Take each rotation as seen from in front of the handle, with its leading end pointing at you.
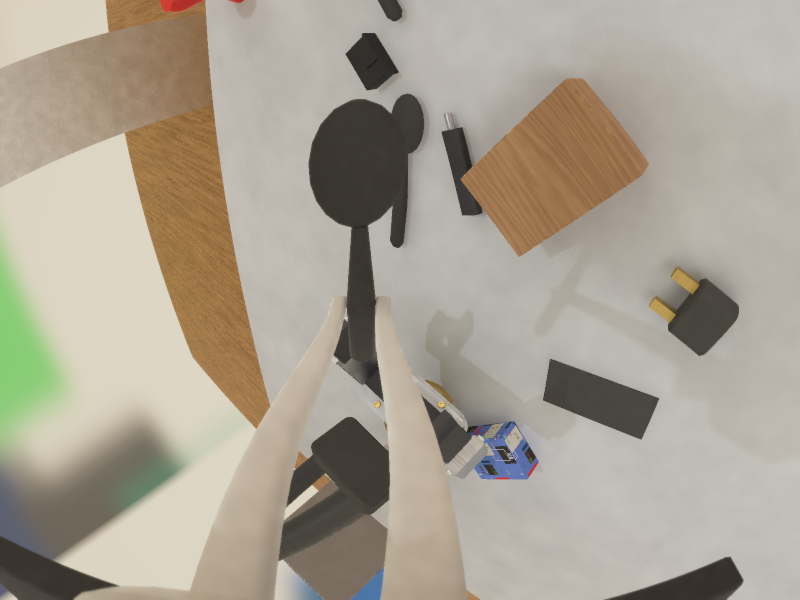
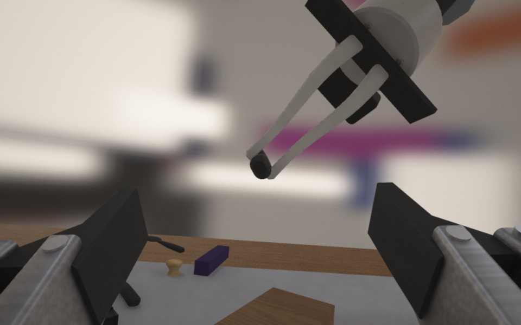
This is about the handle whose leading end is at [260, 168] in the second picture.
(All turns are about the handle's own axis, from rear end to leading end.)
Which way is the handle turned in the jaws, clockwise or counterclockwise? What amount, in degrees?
14° clockwise
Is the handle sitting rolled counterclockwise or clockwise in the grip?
Clockwise
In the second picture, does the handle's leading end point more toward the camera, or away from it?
Toward
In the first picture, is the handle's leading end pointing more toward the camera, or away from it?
Away
